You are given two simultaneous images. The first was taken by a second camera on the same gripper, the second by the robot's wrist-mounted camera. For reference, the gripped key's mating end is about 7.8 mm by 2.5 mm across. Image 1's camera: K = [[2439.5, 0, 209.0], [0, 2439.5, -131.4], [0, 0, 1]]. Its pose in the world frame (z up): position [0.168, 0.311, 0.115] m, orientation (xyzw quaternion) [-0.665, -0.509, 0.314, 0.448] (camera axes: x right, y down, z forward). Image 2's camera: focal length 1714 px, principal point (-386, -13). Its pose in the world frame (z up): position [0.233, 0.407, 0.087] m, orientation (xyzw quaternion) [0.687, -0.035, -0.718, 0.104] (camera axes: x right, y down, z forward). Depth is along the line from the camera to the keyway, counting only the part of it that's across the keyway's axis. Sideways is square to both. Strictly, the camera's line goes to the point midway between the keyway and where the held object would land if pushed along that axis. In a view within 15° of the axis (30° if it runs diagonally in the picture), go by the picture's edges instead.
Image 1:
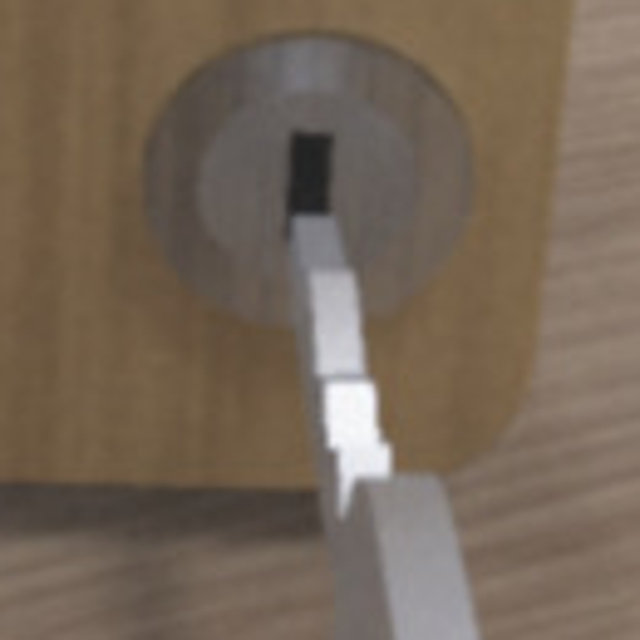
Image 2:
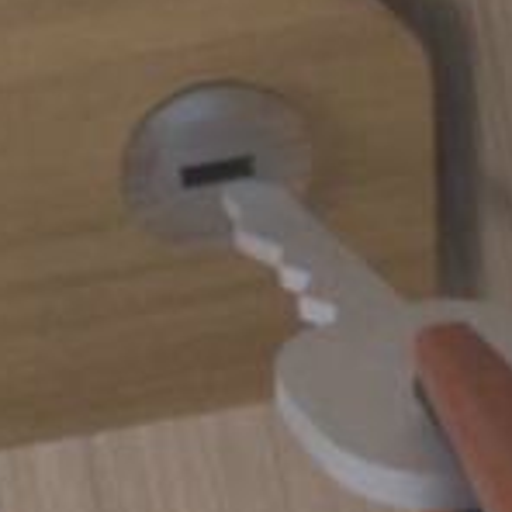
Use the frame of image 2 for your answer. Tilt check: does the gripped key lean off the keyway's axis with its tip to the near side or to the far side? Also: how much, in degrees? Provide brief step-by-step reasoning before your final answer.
If it were straight, the gripped key would be seen about 35° from end-on
It's seen about 34° from end-on
Its back end leans 35 - 34 = 1° to the near side, so its tip points to the far side
Final answer: Far side, 1°
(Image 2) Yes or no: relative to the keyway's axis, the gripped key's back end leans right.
Yes
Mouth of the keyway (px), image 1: (308, 188)
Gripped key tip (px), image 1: (312, 231)
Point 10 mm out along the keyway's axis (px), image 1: (316, 277)
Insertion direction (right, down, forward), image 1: [-0.01, -0.40, 0.92]
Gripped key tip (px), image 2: (233, 193)
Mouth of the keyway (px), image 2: (217, 171)
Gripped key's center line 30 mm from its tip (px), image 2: (374, 331)
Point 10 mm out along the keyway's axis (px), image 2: (250, 216)
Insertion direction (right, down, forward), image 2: [-0.02, -0.37, 0.93]
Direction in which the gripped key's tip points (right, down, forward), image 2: [-0.08, -0.30, 0.95]
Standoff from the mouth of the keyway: 5.0 mm
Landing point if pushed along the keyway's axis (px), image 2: (217, 171)
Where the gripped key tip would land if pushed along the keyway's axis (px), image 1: (308, 188)
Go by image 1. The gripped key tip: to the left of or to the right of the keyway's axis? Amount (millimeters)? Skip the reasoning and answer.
0.0 mm
